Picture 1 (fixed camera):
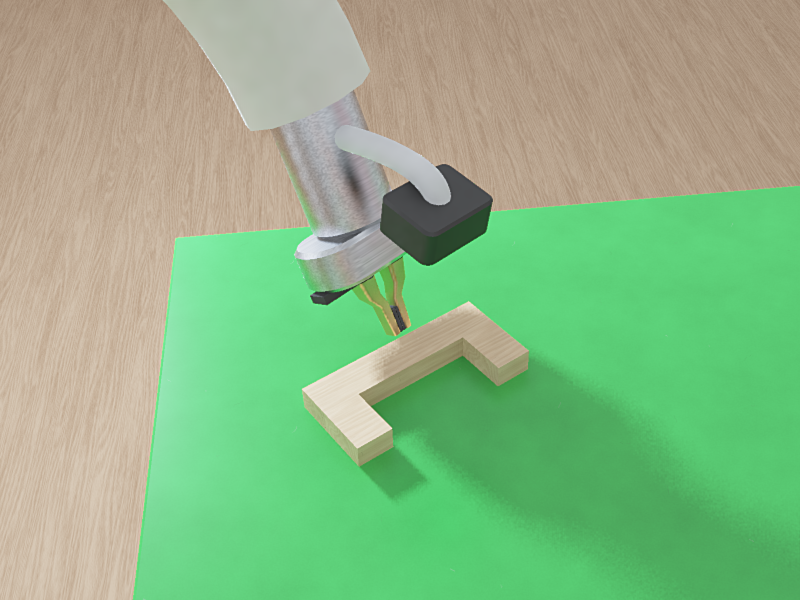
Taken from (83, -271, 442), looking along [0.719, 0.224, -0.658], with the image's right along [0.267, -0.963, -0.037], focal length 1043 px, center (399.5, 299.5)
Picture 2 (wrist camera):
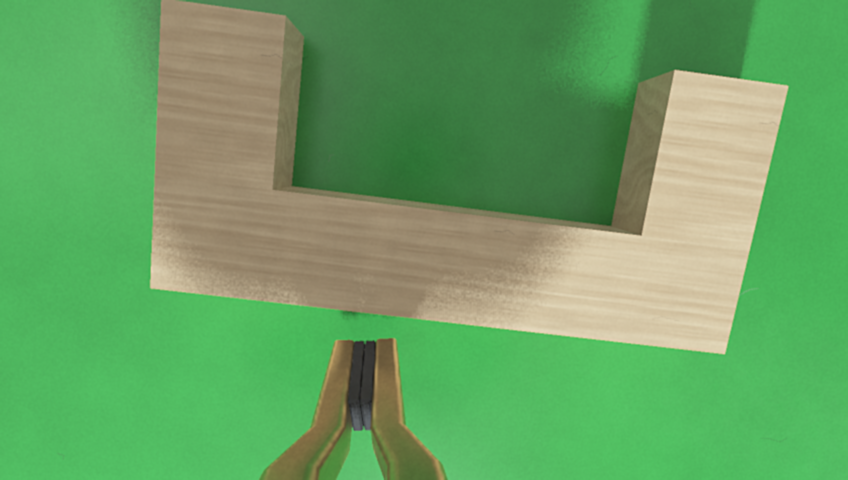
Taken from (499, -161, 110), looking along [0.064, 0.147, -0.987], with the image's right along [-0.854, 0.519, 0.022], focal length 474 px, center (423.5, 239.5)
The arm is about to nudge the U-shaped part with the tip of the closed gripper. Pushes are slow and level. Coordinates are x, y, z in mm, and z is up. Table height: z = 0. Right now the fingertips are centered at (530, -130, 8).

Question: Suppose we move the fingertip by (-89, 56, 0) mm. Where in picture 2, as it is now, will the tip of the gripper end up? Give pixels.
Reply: (823, 358)

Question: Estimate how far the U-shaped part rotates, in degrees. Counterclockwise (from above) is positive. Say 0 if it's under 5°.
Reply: 0
